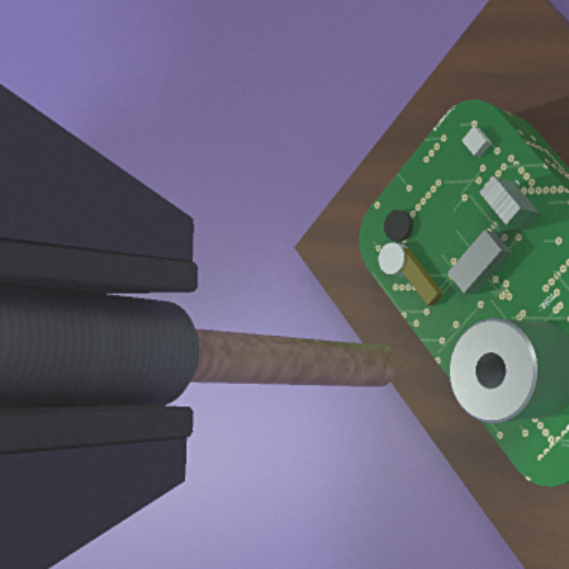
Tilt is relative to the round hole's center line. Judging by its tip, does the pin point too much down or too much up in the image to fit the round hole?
down
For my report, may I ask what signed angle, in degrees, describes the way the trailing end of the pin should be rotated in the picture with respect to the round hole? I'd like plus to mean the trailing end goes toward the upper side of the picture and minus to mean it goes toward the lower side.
-3°
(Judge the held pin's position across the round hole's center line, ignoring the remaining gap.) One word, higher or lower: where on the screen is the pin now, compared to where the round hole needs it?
higher
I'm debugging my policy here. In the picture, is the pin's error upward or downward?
Upward
